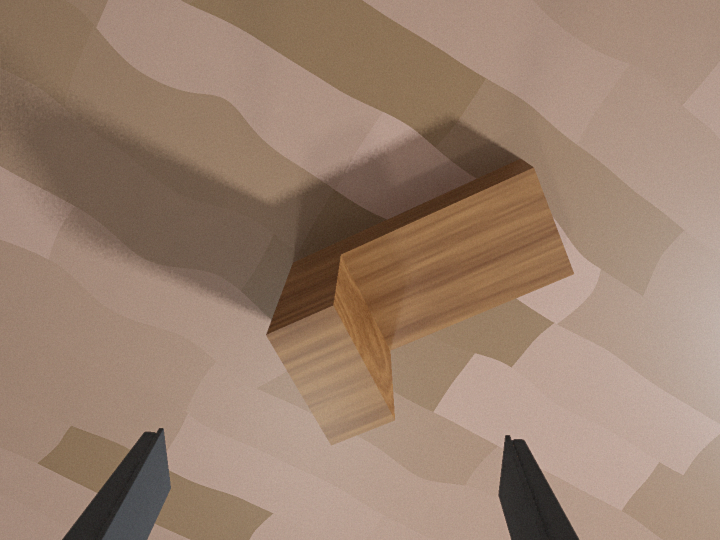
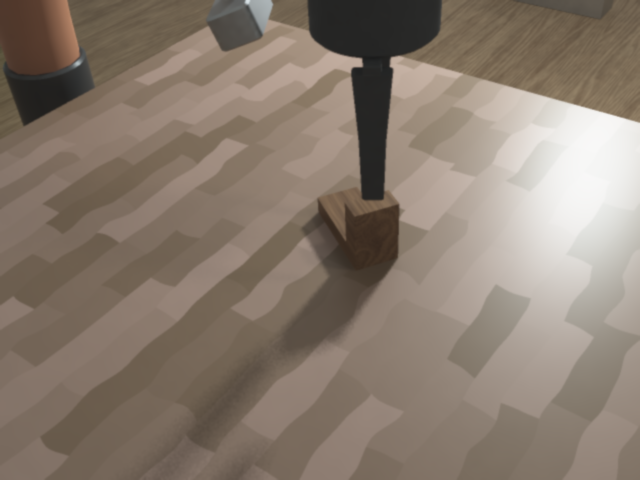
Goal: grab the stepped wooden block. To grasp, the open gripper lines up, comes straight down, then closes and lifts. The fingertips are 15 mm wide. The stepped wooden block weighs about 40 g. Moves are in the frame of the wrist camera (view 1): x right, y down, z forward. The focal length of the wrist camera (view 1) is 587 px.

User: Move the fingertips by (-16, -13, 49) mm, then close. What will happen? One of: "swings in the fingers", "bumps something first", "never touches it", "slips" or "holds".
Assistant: holds

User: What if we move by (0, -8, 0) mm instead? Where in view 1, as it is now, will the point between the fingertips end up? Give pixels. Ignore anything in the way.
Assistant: (334, 424)

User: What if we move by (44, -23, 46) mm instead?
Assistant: (496, 327)

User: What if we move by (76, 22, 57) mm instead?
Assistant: (594, 471)
